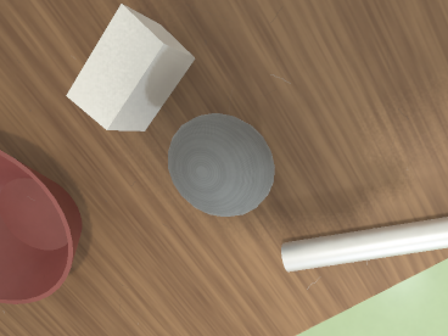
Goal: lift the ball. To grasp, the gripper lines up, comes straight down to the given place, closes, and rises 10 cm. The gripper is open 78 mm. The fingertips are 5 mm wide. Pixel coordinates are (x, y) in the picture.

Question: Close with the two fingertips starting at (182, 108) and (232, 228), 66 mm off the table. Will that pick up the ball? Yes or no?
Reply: No
